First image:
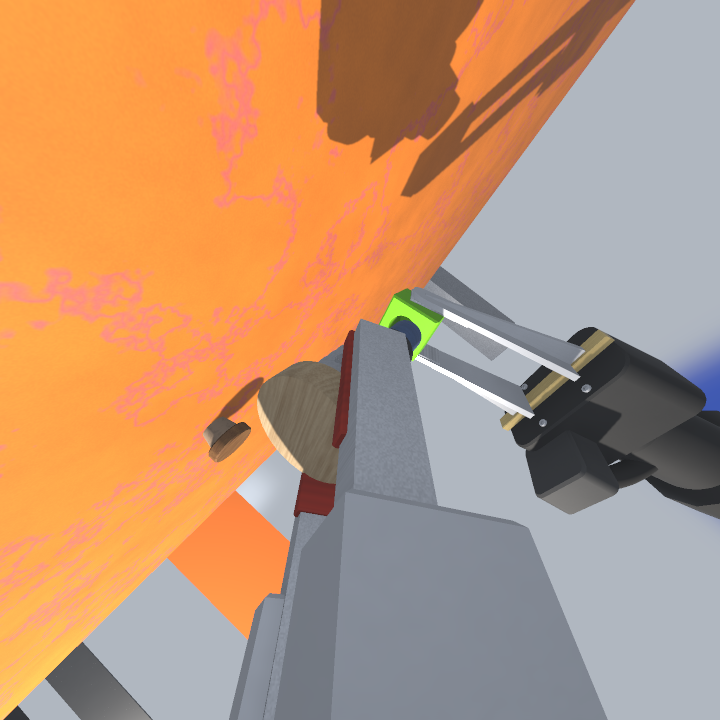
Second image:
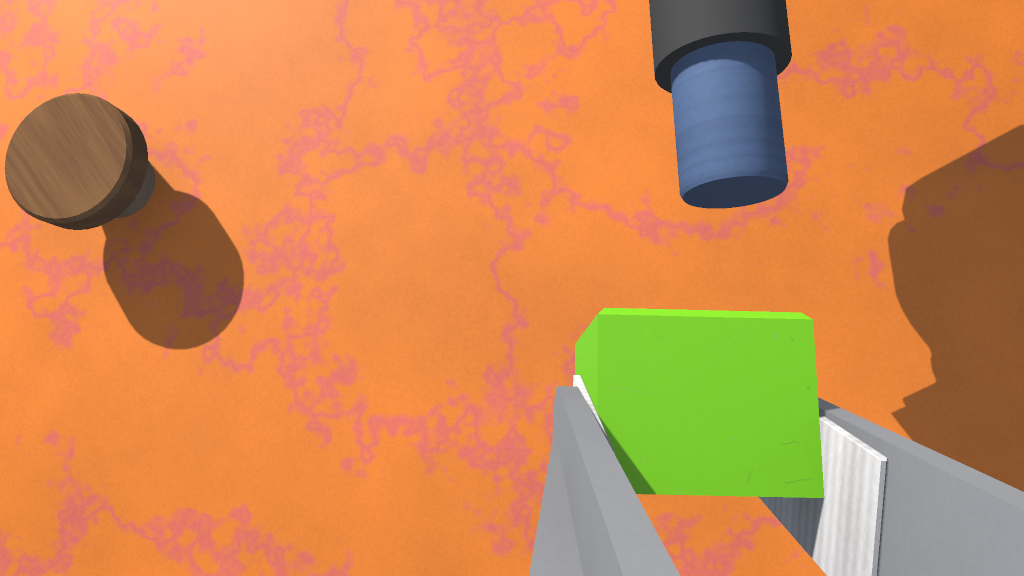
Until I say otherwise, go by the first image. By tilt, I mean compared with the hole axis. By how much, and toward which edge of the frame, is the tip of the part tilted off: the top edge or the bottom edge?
3° toward the top edge
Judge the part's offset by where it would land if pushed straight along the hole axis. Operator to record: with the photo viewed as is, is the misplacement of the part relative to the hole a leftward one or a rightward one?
Rightward
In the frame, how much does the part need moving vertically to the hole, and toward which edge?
4.6 mm, toward the bottom edge
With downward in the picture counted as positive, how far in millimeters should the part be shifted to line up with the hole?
+4.6 mm
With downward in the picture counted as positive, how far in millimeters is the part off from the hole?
-4.6 mm
